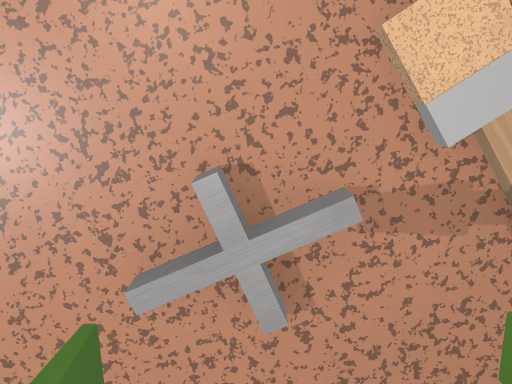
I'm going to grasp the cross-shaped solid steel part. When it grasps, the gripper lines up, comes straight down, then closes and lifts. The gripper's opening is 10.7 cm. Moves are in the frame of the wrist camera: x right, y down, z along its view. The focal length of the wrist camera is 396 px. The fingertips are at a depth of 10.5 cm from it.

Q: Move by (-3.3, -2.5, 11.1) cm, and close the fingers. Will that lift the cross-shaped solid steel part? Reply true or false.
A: false

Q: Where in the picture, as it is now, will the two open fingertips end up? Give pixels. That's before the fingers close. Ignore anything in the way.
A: (121, 226) and (317, 221)

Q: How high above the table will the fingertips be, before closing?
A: 0.8 cm
